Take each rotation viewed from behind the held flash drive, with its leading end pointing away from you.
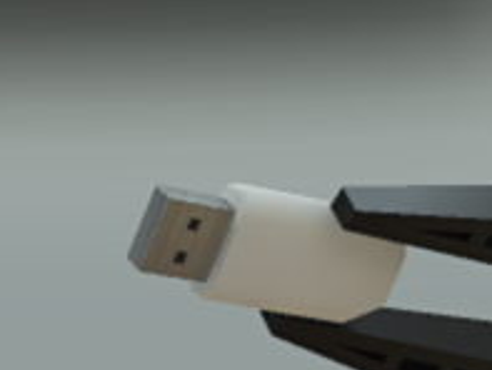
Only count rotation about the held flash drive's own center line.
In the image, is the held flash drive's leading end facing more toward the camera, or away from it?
Toward

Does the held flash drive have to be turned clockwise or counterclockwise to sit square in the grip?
Counterclockwise
